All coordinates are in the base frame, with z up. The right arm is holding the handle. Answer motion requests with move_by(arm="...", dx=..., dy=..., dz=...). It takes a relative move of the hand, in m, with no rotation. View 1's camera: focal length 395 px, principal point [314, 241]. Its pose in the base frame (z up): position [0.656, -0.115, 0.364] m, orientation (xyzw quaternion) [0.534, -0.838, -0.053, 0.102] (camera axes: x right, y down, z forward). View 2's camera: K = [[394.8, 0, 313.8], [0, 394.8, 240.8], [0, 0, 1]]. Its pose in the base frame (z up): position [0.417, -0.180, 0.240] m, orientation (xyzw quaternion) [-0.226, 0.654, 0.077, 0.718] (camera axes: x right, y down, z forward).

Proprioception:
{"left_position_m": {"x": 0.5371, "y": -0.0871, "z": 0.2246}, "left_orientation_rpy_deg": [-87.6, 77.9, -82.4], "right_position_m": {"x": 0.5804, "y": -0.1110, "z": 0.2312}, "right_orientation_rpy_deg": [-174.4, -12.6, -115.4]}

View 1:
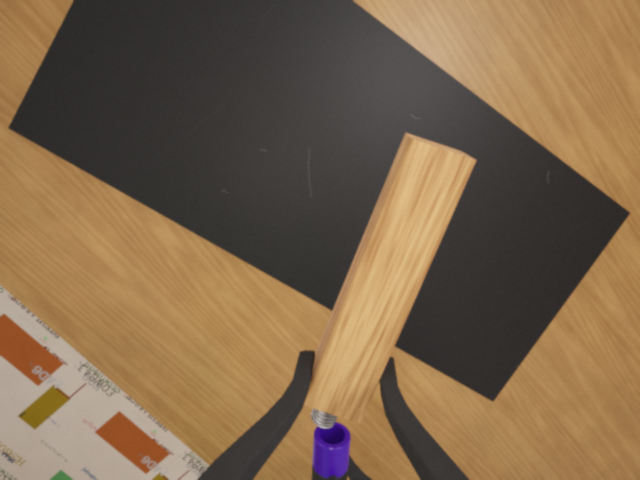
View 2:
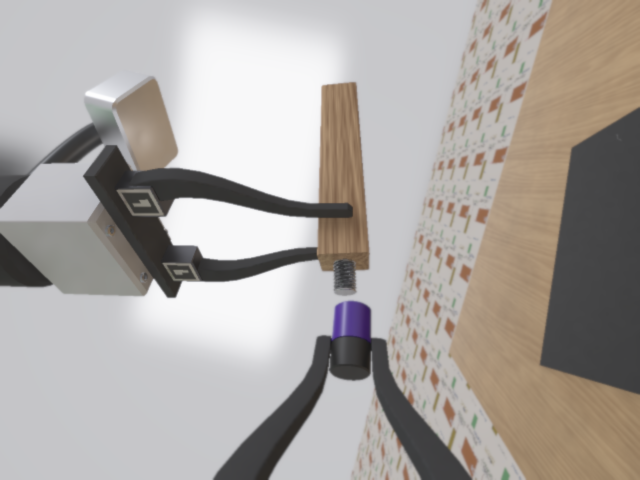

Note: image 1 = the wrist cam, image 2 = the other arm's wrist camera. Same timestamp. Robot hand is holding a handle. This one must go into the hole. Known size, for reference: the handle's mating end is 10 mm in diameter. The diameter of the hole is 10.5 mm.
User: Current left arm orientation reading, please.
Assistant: [-87.6, 77.9, -82.4]
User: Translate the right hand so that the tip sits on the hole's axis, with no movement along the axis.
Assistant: move_by(arm="right", dx=-0.0018, dy=-0.0043, dz=-0.0028)
